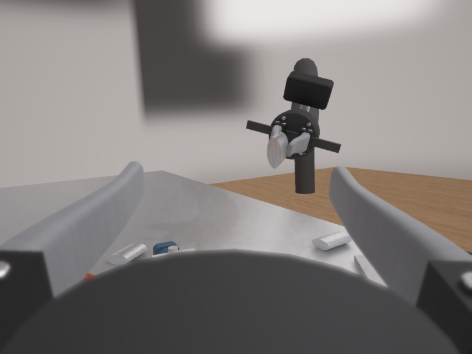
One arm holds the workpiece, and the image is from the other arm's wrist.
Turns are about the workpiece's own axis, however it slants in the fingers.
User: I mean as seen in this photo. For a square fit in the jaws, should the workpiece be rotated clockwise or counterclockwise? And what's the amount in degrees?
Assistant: Clockwise, 17°

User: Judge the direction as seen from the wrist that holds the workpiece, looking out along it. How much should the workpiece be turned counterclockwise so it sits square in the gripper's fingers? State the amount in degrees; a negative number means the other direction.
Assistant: +17
